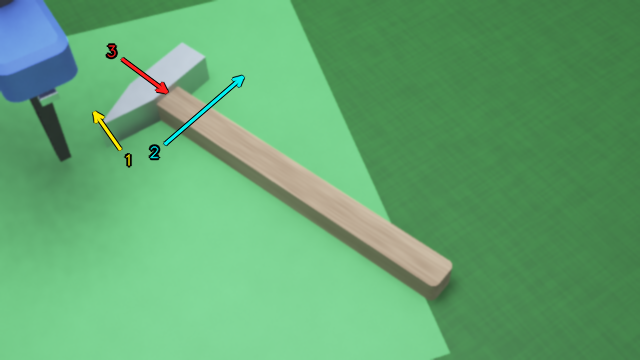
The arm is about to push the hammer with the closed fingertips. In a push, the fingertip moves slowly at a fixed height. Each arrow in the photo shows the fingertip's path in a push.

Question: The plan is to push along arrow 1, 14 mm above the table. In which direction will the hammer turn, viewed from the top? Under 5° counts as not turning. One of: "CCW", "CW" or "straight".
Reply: CW
